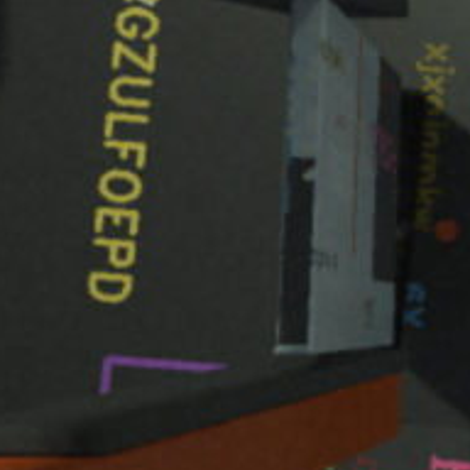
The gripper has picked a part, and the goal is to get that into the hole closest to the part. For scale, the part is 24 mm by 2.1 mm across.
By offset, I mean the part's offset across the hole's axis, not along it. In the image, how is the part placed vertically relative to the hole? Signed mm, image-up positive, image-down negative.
+1.6 mm
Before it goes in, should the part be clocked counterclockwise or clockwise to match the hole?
clockwise
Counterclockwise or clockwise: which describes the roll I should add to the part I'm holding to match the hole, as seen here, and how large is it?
Clockwise, 5.1°.
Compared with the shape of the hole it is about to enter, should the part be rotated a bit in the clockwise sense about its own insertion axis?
Yes
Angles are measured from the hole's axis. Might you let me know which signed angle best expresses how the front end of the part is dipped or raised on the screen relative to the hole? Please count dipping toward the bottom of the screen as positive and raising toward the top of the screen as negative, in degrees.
+4.3°
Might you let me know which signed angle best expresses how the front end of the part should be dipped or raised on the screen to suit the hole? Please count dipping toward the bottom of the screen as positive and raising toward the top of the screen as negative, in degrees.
-4.3°
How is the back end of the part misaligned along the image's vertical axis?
Tilted up
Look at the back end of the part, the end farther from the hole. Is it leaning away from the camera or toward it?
Toward it
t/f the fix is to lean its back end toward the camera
false
